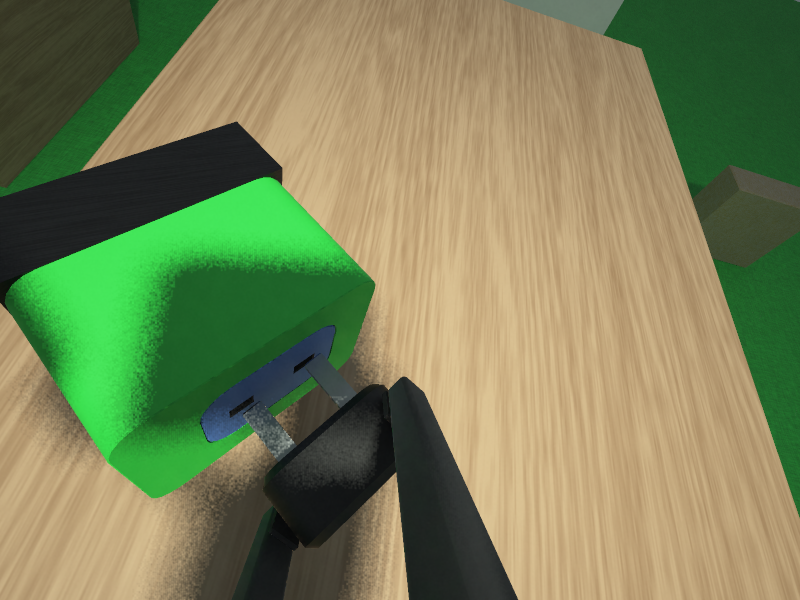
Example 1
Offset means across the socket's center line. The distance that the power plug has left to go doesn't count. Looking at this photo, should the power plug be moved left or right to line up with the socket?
It should be moved left.

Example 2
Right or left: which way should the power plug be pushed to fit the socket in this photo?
It should be pushed to the left.

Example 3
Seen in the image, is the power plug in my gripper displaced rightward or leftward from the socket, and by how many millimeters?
Rightward, 2.1 mm
